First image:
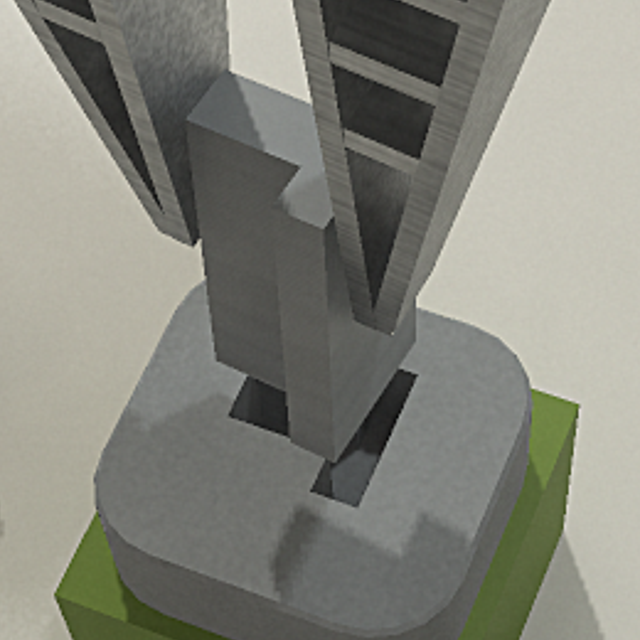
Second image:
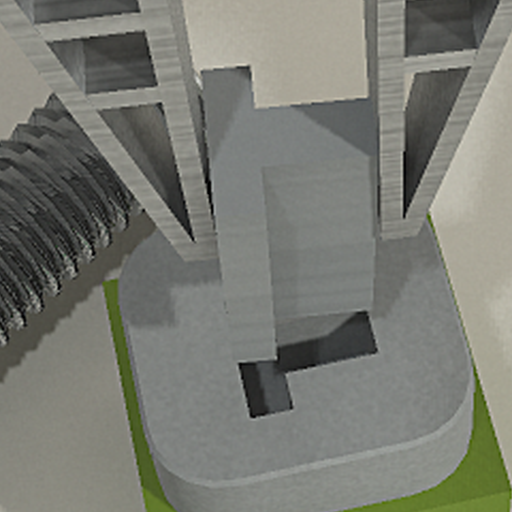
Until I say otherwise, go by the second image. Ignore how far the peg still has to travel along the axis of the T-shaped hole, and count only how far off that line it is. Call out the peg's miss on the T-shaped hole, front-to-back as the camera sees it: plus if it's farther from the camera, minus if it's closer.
+0.8 mm

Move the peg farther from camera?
No

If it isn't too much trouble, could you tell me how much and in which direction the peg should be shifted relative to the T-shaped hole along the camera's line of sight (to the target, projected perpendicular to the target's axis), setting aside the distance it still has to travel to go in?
0.8 mm toward the camera

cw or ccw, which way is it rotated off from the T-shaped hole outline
cw

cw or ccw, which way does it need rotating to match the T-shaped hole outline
ccw

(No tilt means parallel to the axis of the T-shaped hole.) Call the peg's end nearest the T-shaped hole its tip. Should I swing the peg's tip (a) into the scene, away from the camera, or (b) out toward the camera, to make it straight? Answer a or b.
b

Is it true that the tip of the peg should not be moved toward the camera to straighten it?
No

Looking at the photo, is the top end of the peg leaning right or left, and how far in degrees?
Right, 2°

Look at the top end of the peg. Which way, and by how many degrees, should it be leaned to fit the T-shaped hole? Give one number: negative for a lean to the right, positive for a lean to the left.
+2°

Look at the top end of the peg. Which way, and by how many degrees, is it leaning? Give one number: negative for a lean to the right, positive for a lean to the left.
-2°
